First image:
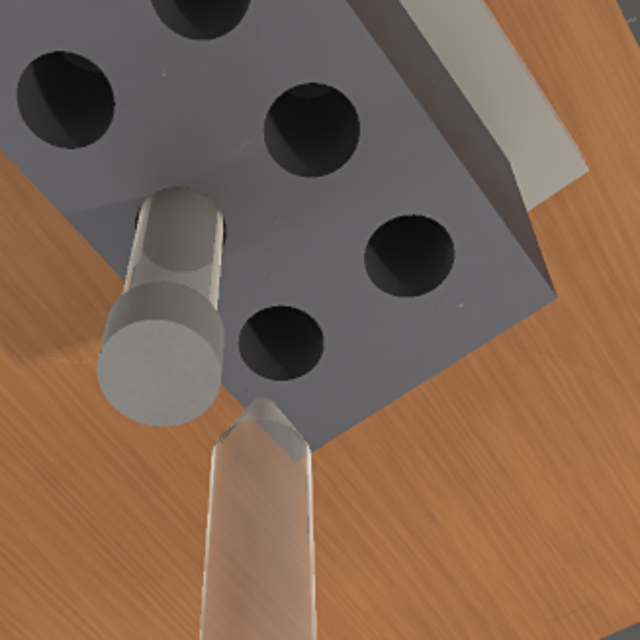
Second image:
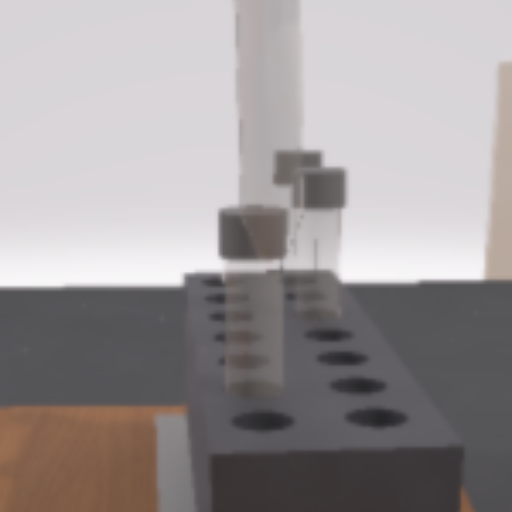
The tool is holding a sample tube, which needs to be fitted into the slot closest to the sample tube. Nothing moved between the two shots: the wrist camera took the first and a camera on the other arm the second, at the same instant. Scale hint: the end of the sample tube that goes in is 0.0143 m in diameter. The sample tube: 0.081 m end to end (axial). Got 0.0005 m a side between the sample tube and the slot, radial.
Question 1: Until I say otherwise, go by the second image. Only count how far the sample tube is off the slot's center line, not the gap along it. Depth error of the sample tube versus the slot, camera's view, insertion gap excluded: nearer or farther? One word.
farther
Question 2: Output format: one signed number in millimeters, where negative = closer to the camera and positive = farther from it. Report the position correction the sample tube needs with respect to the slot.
-9.0
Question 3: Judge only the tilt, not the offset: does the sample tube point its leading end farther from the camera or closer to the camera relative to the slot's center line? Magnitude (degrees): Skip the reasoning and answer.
Farther, 2 degrees
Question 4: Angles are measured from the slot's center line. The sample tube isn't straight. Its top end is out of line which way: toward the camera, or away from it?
toward
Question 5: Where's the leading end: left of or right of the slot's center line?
Right
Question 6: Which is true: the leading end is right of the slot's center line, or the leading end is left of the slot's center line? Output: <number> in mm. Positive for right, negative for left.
2.5
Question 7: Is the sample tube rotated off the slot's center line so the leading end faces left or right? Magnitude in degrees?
Right, 1 degree
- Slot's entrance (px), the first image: (281, 344)
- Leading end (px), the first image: (262, 406)
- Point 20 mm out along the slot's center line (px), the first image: (281, 406)
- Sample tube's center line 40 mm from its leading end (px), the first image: (258, 593)
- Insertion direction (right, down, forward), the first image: [0.01, -0.63, 0.78]
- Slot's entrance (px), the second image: (262, 421)
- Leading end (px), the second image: (273, 271)
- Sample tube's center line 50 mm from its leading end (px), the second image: (268, 42)
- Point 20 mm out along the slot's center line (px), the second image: (262, 338)
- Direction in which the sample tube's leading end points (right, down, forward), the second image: [0.03, 0.91, 0.42]
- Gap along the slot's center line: 33.8 mm
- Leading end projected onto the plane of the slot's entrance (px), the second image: (273, 409)
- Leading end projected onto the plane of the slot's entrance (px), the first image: (265, 298)
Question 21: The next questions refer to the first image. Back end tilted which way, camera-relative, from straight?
Away from the camera.
